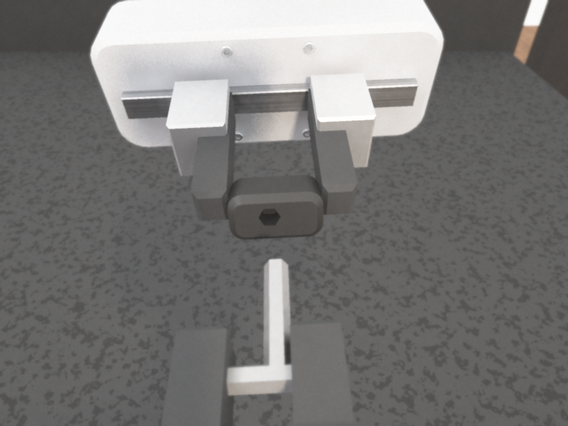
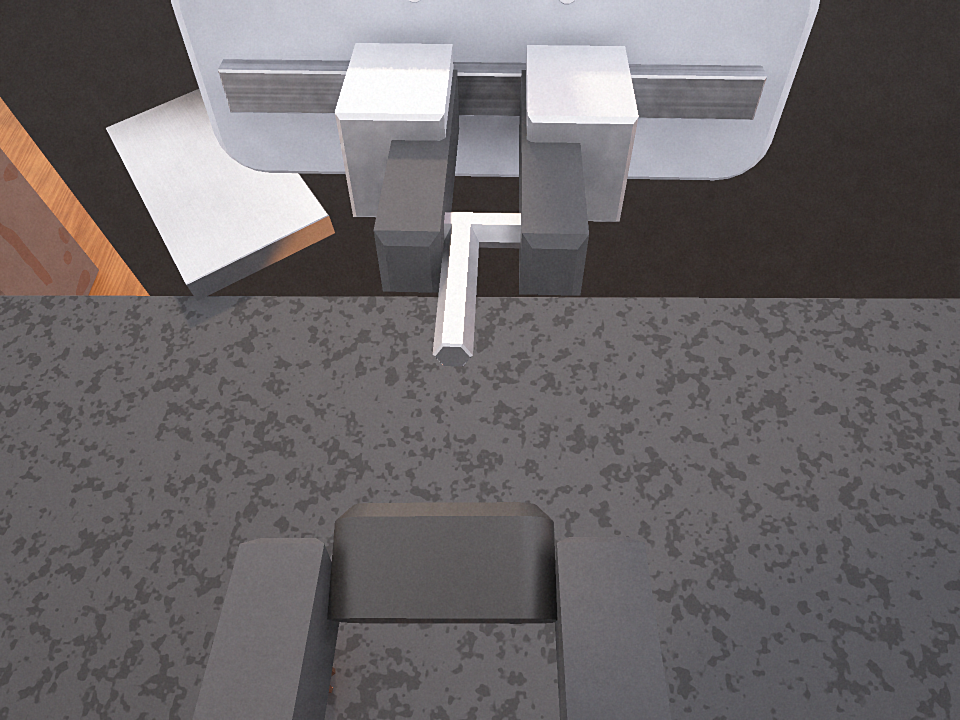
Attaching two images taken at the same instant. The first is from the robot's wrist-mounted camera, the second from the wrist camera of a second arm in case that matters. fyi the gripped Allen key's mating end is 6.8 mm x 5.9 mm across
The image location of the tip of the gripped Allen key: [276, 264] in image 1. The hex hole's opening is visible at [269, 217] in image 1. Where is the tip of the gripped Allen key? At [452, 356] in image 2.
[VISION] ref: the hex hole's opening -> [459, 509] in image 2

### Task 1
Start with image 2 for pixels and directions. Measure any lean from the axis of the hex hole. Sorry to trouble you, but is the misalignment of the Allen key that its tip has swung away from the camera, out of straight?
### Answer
No
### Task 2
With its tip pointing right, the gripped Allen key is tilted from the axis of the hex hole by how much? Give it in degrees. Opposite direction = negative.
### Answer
-2
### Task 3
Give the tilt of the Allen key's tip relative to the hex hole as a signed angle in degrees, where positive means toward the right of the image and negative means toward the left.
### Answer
-2°
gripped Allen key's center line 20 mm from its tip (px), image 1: [277, 328]
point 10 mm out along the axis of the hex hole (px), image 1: [269, 232]
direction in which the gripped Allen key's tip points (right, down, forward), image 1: [-0.03, -0.73, 0.69]
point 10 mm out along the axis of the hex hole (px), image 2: [460, 445]
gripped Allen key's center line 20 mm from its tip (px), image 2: [459, 273]
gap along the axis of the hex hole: 26 mm
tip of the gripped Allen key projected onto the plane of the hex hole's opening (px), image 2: [449, 510]
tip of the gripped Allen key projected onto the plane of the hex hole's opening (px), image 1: [274, 219]
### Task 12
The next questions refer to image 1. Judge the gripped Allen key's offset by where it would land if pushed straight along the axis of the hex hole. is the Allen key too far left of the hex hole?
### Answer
no
